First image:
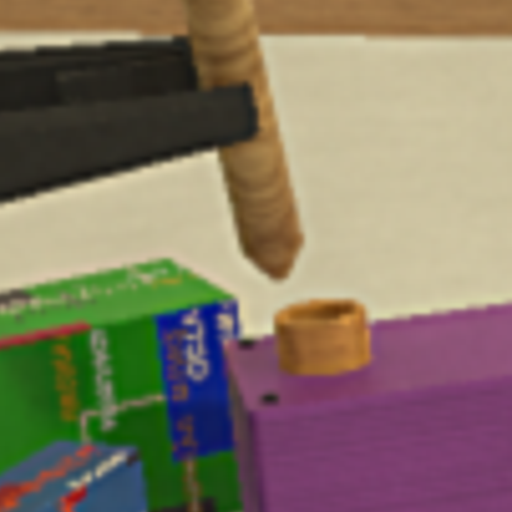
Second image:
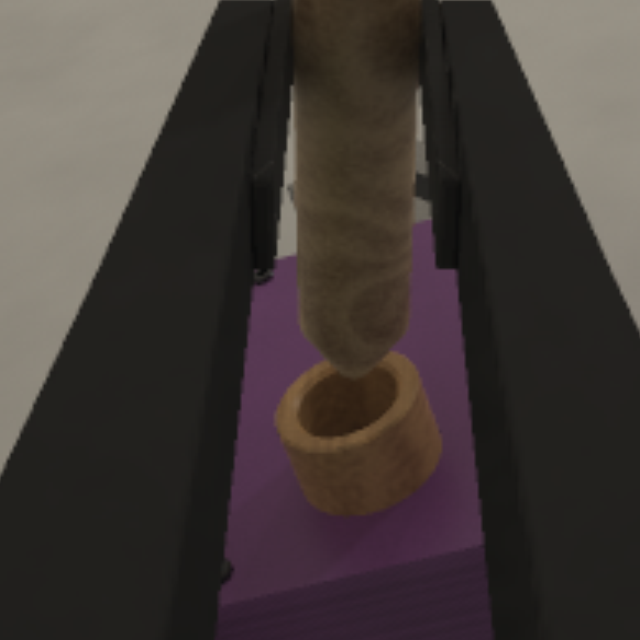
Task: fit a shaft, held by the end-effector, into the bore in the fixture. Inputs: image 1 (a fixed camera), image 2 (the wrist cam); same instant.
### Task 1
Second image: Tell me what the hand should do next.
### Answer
Swing the shaft's top 15.3° left and 11.7° farther from the camera, pivoting on its tip. Move the shaft 2.5 mm left and 9.5 mm farther from the camera. Then guide it straight in.
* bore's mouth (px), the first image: [319, 311]
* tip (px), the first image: [279, 275]
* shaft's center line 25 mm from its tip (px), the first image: [258, 183]
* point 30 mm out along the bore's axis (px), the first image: [305, 183]
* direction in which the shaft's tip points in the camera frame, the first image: [0.12, 0.78, 0.61]
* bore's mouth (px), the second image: [346, 396]
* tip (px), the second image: [353, 366]
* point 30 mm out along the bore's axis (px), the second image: [277, 222]
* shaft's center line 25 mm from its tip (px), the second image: [354, 216]
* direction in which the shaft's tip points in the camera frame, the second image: [-0.02, 0.86, 0.51]
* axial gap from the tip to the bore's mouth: 10.9 mm
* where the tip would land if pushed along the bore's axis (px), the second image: [378, 429]
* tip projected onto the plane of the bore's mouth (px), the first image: [284, 322]
